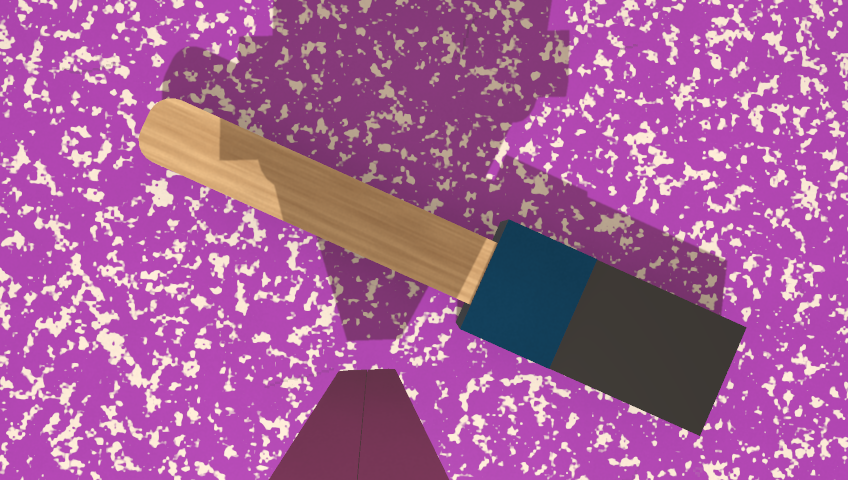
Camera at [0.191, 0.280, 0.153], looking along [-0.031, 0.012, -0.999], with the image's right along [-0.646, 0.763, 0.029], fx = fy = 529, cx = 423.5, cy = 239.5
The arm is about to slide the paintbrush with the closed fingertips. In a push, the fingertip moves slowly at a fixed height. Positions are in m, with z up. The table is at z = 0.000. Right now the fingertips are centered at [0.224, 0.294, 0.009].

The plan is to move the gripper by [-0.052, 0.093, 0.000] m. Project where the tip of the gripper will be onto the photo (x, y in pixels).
[748, 450]

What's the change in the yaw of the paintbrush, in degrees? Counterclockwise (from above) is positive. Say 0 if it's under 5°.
0

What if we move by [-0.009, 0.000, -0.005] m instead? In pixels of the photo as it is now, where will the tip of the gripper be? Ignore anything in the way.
[390, 348]
